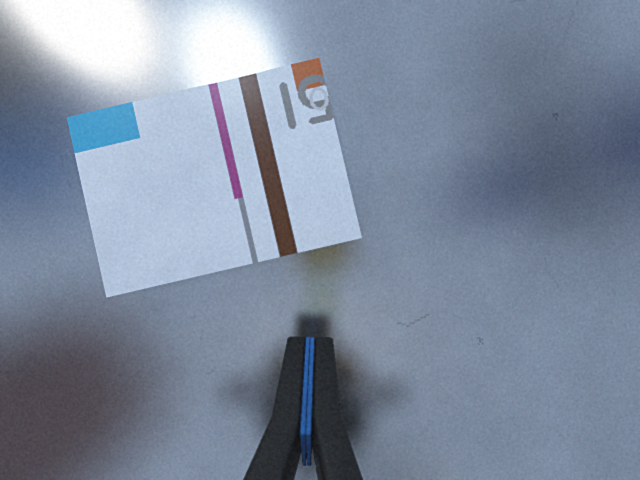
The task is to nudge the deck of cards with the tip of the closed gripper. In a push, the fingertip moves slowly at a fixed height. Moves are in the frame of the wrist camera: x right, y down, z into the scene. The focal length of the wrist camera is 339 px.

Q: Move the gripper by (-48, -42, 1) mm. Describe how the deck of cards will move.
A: It slides, and turns clockwise by about 30° (seen from above).
